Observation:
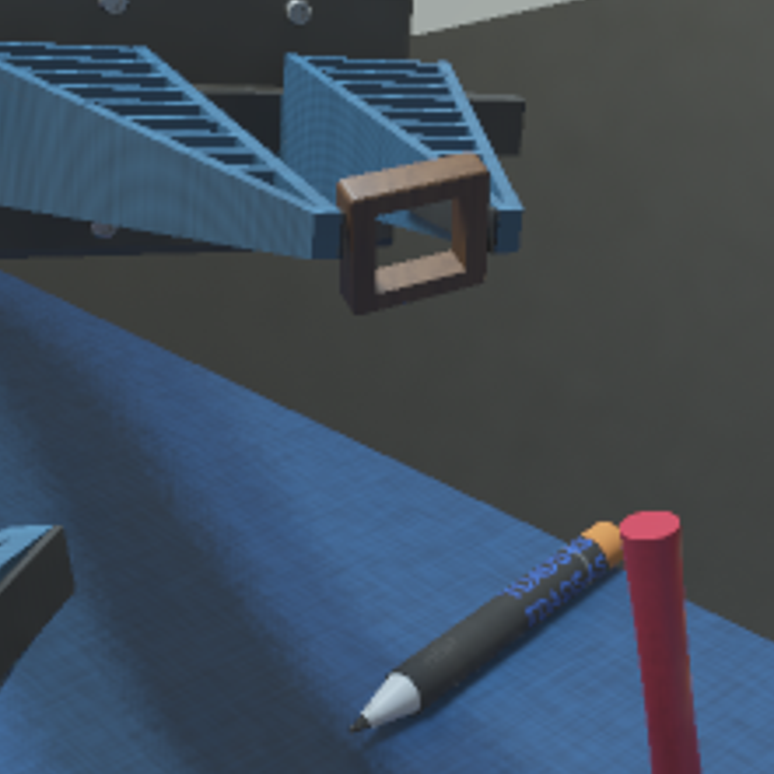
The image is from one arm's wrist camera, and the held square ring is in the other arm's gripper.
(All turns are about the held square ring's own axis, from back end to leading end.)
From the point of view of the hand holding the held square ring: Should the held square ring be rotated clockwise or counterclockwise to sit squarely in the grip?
Counterclockwise
